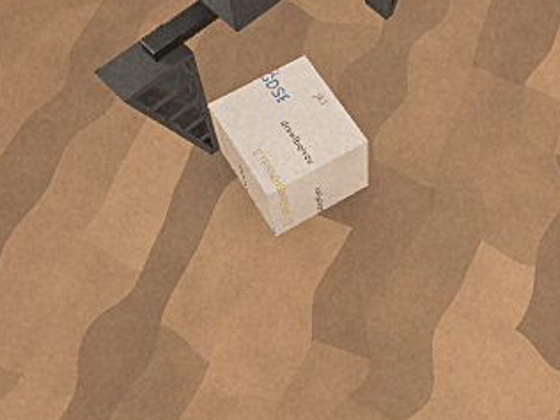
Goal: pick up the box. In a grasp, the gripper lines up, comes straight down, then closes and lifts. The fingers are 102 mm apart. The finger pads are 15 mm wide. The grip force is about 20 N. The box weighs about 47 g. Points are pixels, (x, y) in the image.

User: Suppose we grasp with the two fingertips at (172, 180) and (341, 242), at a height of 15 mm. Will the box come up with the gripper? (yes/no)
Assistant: no
